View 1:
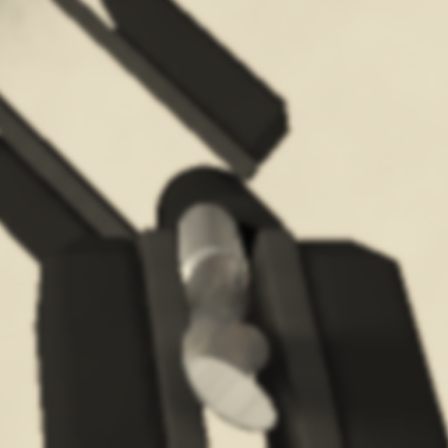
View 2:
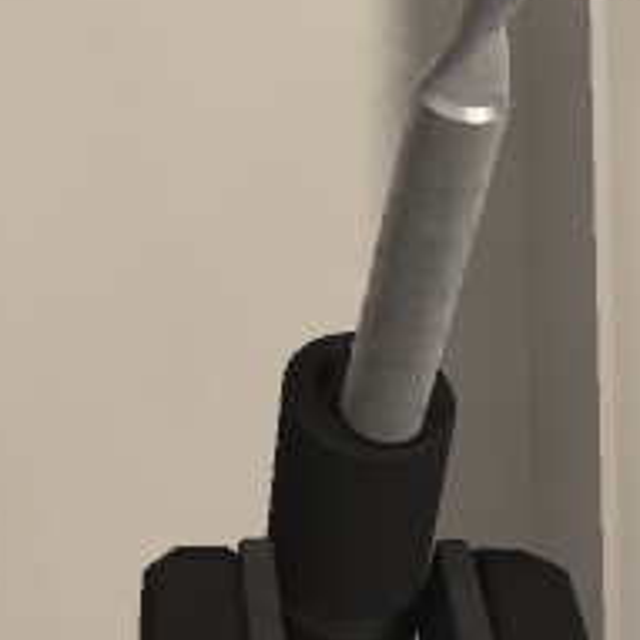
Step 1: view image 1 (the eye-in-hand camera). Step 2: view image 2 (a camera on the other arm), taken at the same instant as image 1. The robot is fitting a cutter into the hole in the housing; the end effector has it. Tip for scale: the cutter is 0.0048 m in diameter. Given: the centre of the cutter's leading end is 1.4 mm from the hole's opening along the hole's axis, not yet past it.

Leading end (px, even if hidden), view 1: [207, 233]
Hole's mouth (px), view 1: [236, 261]
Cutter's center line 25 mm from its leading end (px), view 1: [215, 286]
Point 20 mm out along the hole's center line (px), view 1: [271, 312]
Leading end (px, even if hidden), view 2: [380, 414]
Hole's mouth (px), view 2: [369, 388]
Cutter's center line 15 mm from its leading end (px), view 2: [427, 227]
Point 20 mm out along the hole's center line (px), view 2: [407, 121]
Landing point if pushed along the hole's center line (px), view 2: [377, 431]
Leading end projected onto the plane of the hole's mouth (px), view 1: [206, 230]
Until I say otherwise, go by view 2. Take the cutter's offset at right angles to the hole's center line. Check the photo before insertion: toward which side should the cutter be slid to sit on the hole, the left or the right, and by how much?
The left, 0.9 mm
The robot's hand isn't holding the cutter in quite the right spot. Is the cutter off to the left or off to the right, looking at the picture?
It's off to the right.
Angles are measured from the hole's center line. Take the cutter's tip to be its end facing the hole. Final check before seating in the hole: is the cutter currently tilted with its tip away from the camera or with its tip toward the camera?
It is tilted with its tip 3° away from the camera.
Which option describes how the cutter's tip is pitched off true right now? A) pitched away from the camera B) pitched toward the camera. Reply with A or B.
A
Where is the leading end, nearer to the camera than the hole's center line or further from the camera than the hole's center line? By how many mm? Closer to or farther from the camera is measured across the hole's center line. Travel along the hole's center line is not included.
Nearer, 3.3 mm
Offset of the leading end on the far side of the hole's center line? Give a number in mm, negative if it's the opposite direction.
-3.3
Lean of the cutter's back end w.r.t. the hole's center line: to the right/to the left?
Right
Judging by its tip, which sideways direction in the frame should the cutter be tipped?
Right
